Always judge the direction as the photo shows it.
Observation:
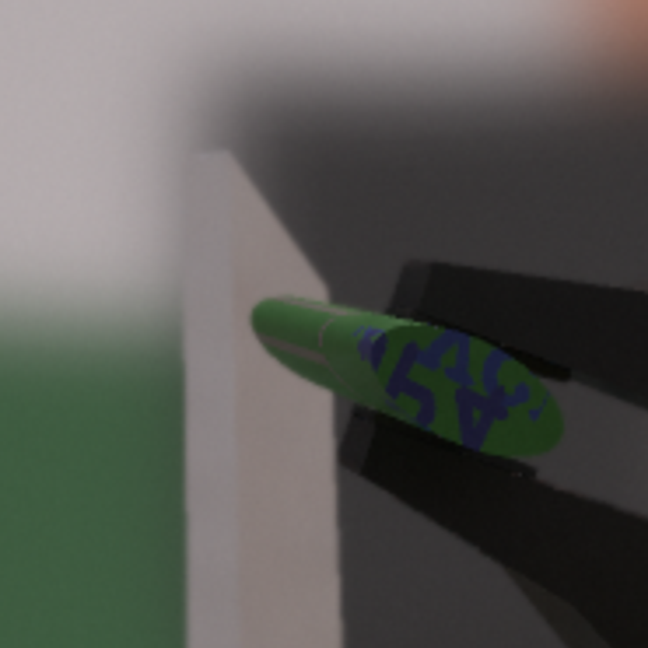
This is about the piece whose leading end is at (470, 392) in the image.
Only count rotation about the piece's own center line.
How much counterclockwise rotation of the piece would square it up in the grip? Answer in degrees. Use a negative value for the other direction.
6
